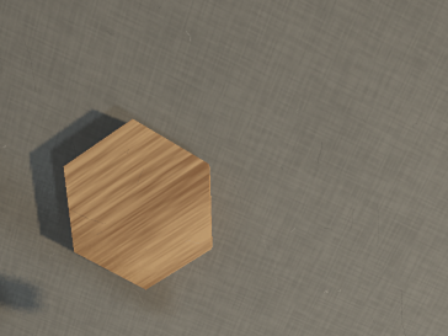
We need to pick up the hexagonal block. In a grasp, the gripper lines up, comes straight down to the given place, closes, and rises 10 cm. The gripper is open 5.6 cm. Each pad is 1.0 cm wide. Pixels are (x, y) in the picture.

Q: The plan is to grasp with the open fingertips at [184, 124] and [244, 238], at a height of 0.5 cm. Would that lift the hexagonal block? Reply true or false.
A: false
